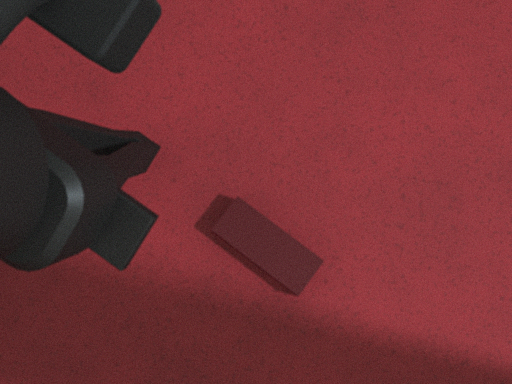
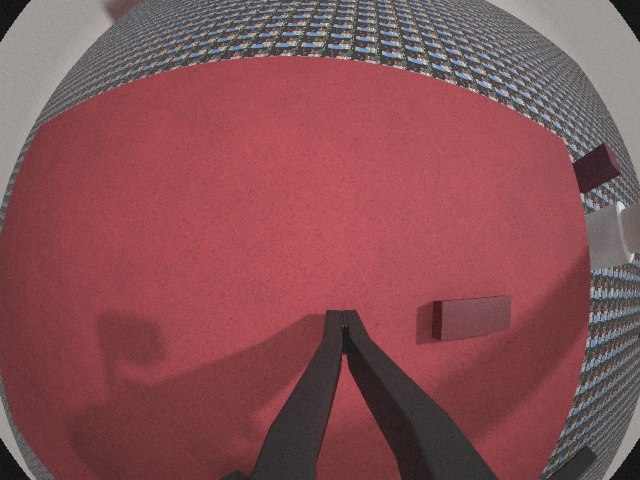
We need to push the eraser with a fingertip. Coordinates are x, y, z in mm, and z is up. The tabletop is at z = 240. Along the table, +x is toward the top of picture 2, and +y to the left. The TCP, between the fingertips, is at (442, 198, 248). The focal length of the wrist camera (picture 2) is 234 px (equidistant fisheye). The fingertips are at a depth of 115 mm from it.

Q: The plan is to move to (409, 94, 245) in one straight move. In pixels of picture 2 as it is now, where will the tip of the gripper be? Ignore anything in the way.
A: (494, 356)

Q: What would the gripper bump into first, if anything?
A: The eraser
